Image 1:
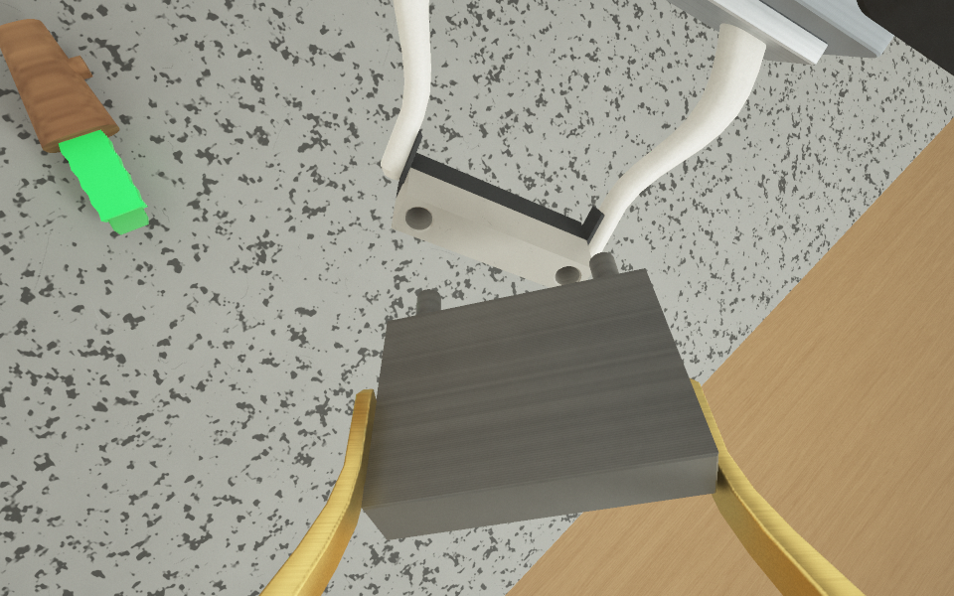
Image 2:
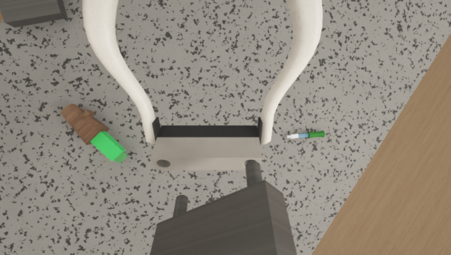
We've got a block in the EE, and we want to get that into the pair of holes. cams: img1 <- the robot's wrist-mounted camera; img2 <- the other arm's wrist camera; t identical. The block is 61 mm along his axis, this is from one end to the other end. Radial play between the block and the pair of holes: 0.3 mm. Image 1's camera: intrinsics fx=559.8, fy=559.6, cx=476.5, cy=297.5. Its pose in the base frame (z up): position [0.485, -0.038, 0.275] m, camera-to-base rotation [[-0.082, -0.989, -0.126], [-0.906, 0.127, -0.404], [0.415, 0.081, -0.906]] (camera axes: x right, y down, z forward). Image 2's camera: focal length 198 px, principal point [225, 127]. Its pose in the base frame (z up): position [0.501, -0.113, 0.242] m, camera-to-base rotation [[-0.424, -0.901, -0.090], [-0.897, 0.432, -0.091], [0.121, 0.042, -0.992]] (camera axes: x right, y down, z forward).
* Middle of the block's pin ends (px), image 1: [513, 279]
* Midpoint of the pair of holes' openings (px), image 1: [496, 249]
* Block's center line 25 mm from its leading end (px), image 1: [521, 350]
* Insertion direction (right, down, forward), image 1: [-0.02, -0.66, 0.75]
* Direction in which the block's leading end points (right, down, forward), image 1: [-0.02, -0.66, 0.75]
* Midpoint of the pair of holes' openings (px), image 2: [207, 164]
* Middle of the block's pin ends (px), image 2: [213, 182]
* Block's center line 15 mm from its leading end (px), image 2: [212, 214]
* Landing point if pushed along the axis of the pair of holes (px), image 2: [214, 163]
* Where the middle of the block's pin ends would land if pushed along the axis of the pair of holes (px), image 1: [510, 253]
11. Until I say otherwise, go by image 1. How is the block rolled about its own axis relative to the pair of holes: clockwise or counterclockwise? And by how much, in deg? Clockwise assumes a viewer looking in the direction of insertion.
40.4 deg counterclockwise
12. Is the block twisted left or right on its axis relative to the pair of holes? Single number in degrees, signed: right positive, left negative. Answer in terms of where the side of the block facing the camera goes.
-40.4
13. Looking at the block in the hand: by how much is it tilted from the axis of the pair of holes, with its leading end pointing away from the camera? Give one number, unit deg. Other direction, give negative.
0.0
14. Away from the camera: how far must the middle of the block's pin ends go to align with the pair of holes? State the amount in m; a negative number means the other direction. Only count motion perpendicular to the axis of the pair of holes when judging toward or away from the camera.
-0.0018
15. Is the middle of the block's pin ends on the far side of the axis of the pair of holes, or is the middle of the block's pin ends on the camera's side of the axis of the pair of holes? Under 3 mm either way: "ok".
ok
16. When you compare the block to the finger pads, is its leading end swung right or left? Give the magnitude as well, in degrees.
0.0 deg
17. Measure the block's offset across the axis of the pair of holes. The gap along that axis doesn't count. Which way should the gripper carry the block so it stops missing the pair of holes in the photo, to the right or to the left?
It should carry it to the left.
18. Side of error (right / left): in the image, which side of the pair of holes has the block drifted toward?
Right
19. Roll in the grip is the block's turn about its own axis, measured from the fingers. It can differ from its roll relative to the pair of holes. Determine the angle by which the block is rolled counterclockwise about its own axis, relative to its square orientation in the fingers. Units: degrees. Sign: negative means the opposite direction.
12.8
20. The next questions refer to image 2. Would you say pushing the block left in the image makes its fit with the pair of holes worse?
No
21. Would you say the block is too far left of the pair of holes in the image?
No
